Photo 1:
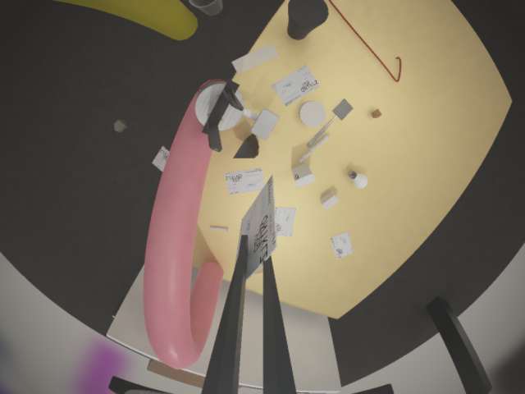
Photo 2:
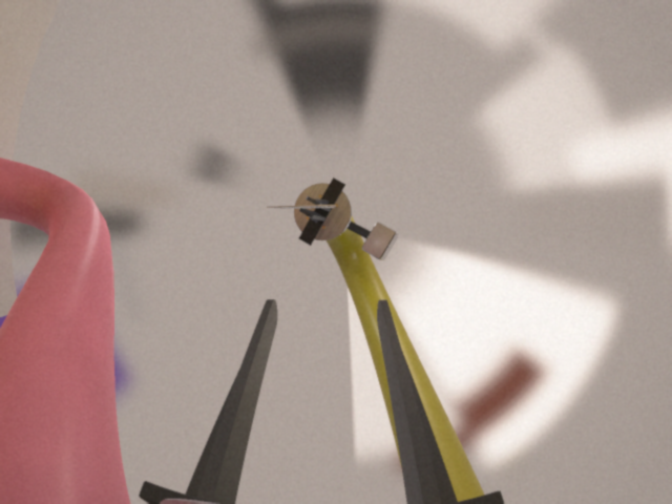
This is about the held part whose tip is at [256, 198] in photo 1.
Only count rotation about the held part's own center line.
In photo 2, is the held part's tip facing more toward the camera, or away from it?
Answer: Toward

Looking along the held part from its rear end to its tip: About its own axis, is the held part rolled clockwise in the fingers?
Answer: Yes

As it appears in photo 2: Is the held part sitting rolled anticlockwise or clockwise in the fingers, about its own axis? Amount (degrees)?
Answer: 30.6° anticlockwise

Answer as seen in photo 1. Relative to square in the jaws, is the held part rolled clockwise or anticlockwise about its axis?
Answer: Clockwise

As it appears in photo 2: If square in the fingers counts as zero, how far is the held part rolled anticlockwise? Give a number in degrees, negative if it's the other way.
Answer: 30.6

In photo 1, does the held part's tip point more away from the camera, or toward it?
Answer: Away
